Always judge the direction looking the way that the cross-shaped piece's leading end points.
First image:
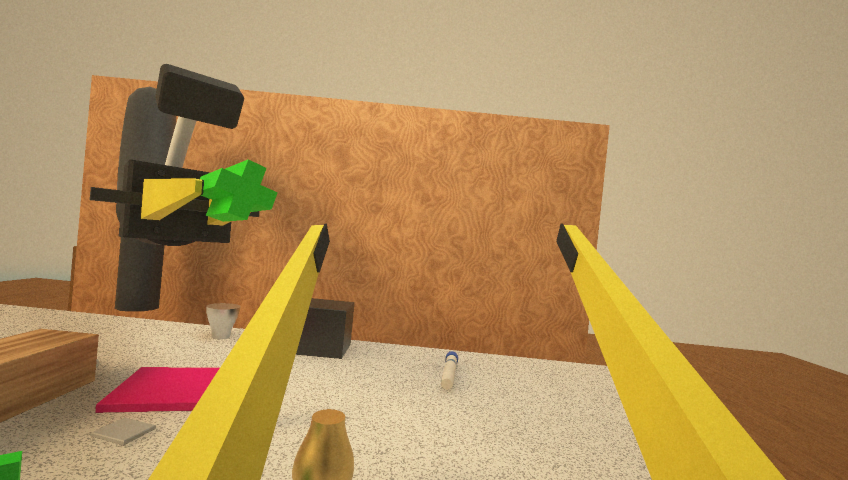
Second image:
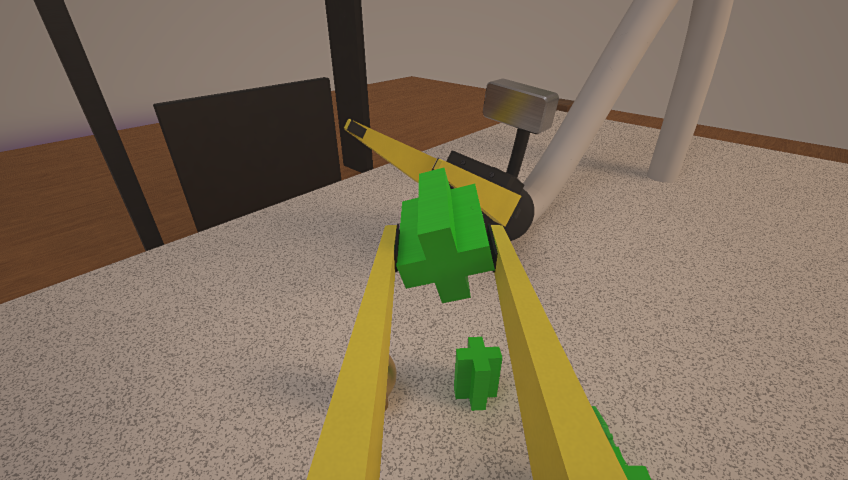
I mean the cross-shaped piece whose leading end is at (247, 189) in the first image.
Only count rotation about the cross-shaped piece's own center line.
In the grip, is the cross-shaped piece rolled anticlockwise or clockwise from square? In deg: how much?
16° anticlockwise
